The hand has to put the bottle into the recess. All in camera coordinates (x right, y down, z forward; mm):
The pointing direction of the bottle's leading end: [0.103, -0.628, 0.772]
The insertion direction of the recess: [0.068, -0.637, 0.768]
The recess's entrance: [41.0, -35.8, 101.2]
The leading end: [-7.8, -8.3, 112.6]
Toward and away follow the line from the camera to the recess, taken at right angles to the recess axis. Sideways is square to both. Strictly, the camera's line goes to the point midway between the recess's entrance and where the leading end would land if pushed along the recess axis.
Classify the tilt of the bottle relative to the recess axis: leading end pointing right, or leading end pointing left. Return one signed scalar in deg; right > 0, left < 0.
2
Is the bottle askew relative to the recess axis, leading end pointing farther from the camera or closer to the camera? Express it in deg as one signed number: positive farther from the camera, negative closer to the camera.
1
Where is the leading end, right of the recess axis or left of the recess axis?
Left
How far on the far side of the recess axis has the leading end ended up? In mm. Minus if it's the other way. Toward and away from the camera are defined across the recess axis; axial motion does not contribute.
19
